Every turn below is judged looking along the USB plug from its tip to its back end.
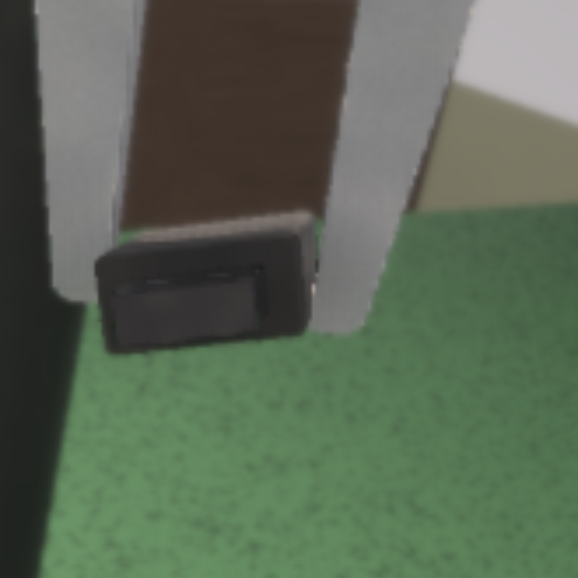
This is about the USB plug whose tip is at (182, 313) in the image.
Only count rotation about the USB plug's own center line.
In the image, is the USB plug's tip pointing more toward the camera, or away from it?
Toward

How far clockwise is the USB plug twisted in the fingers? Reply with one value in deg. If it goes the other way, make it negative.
-13
